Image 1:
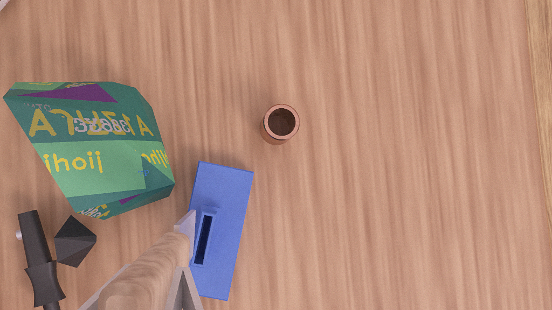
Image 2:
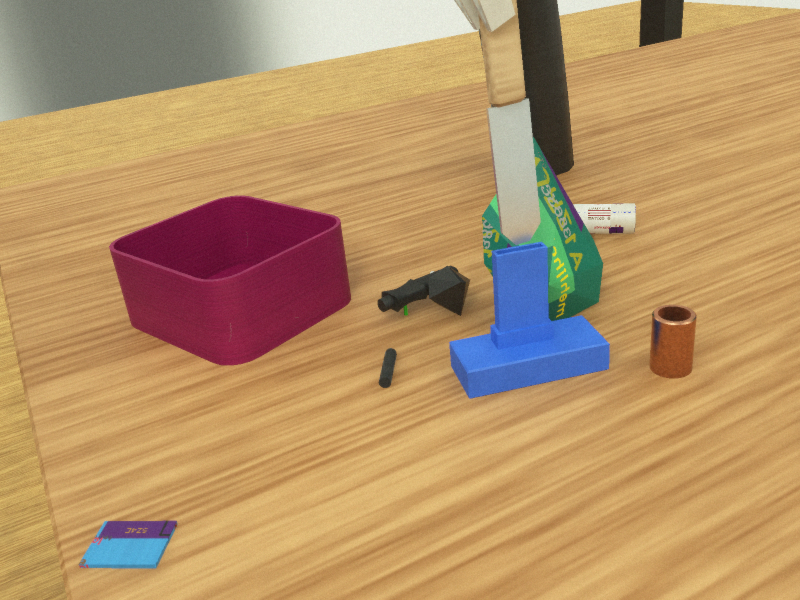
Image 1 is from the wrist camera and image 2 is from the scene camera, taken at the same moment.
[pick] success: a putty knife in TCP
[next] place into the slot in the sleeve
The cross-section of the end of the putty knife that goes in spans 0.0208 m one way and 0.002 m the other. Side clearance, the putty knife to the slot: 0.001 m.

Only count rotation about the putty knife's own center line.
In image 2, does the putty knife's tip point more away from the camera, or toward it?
Away
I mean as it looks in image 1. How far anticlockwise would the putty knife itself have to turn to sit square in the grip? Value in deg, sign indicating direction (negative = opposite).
0
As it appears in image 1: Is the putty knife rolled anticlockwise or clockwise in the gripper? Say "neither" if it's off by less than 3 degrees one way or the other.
neither
